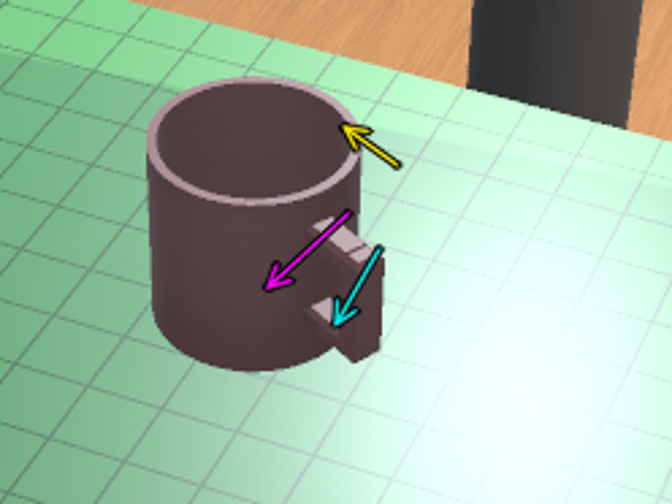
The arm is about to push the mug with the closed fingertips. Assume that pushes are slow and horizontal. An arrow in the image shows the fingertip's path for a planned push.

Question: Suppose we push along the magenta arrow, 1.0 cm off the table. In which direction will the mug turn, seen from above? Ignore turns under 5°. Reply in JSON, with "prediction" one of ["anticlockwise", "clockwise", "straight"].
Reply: {"prediction": "straight"}
